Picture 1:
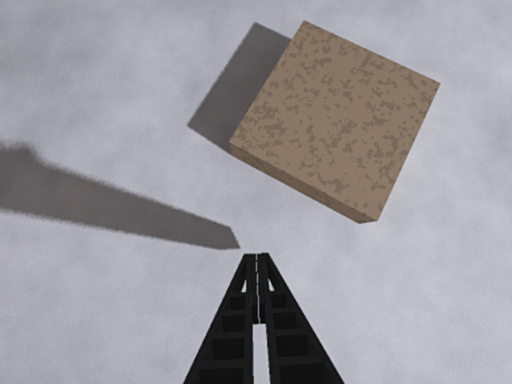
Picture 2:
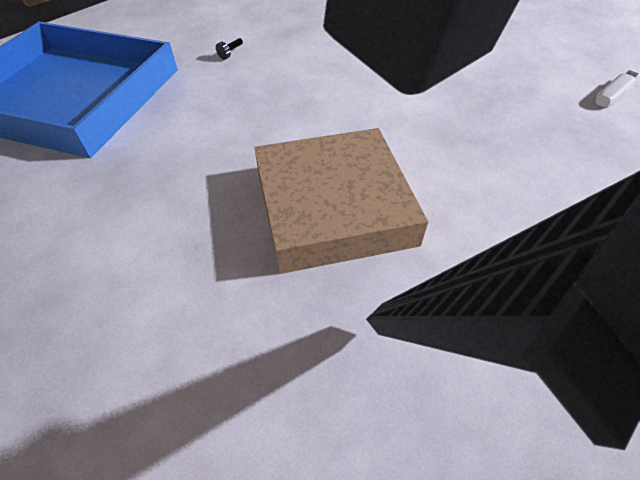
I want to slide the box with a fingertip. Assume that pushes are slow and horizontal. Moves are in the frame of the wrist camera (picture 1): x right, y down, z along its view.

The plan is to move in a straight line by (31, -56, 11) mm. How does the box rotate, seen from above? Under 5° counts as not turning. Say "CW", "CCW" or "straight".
straight

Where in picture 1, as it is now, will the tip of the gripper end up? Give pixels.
(313, 151)
